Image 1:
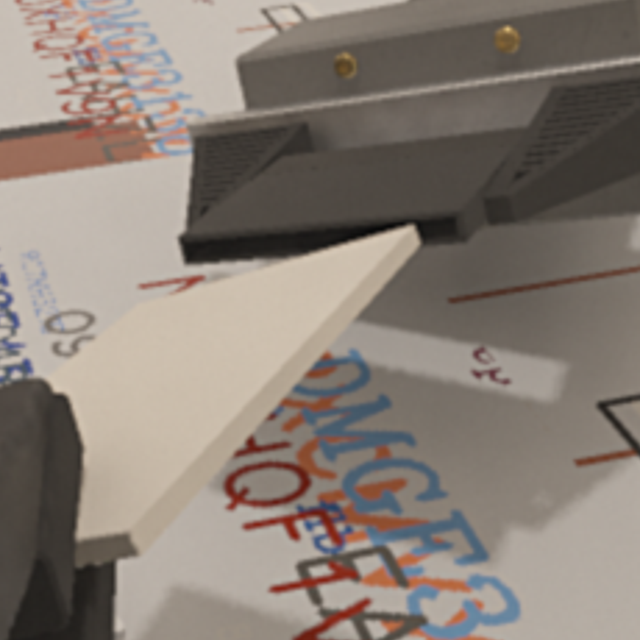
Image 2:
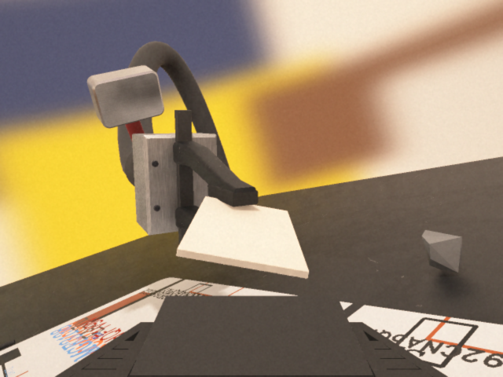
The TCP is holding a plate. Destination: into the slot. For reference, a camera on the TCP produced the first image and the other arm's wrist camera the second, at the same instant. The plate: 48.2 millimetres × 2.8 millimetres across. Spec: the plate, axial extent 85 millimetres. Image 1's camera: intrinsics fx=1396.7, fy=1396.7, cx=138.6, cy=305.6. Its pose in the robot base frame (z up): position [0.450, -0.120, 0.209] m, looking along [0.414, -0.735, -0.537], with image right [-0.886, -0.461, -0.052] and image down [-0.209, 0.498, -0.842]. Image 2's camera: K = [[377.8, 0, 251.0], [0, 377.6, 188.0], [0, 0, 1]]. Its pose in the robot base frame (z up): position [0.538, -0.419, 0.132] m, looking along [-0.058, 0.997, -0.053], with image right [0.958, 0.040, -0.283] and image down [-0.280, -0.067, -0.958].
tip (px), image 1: (271, 275)
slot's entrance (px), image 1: (313, 239)
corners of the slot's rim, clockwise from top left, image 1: (183, 242), (455, 216), (459, 237), (187, 260)
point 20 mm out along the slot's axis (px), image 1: (266, 283)
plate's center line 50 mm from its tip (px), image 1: (110, 422)
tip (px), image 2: (242, 263)
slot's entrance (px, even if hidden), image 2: (251, 304)
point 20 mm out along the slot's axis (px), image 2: (251, 275)
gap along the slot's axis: 24.0 mm
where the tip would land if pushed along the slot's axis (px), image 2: (241, 295)
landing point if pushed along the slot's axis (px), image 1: (328, 222)
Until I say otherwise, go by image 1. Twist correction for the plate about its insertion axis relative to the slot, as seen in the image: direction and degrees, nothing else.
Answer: clockwise 10°
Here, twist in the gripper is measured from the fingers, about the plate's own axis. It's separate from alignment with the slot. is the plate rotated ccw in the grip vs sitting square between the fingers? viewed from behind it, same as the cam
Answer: yes
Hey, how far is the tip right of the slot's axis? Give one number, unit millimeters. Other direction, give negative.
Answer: 2.3
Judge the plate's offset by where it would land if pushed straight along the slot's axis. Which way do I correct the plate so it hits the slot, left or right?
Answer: left
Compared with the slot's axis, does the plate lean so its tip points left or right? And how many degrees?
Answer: 0°
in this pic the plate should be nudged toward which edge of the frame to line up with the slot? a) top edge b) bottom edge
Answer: b
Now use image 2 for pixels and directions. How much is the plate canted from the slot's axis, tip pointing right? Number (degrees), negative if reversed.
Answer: 0
